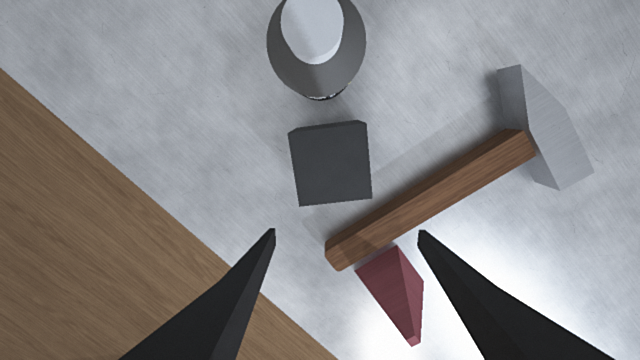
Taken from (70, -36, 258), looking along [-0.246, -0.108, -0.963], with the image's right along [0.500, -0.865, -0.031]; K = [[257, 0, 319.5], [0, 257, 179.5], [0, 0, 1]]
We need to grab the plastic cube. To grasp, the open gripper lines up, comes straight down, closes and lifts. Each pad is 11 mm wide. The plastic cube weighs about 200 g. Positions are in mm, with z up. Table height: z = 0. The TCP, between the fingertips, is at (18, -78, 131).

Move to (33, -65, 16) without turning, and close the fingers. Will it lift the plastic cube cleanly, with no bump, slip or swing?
Yes.
